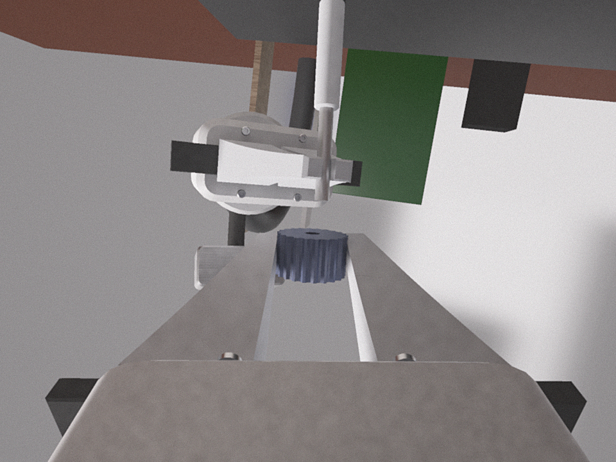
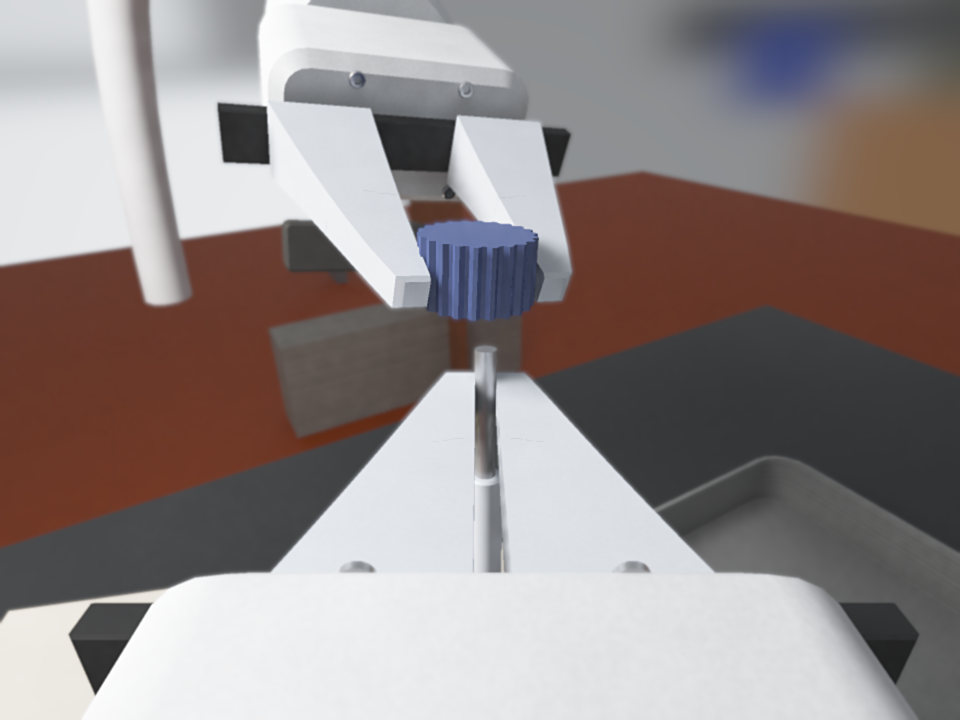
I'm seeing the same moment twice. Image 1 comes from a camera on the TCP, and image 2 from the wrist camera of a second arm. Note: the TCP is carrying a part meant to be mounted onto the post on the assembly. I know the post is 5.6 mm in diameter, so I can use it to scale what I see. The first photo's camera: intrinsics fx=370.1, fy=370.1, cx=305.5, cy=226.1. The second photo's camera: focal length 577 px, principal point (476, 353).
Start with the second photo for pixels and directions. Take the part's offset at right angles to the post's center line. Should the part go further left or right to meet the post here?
right

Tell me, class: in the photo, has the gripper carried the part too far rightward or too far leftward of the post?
It has carried it too far leftward.

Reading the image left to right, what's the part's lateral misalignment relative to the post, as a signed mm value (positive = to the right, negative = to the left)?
-2.5 mm

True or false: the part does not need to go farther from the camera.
False

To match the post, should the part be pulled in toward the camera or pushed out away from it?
Pushed out

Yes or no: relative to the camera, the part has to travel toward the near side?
No

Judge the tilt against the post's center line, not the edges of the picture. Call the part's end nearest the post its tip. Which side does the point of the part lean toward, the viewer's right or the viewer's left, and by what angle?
The viewer's left, 2.0°

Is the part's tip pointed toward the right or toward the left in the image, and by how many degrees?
Toward the left, 2.0°

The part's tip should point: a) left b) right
b

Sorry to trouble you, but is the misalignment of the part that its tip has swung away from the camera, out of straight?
Yes

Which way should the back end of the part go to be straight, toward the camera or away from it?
Away from the camera, by 5.7°.

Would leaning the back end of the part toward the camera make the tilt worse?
Yes
